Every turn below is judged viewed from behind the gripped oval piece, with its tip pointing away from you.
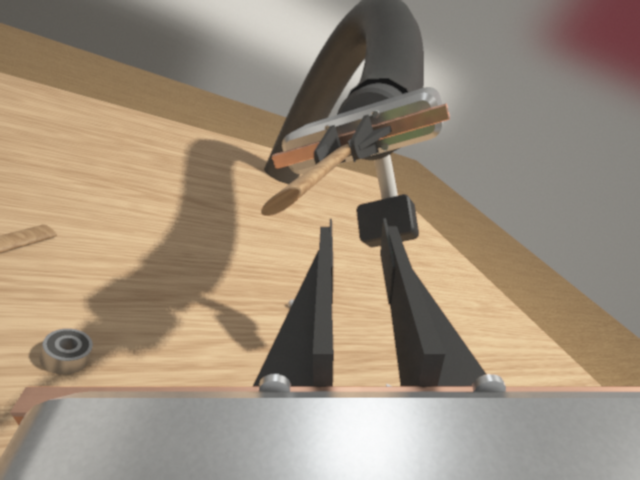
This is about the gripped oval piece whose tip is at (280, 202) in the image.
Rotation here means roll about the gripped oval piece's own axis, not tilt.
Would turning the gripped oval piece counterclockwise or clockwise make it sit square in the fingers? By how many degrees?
16° counterclockwise
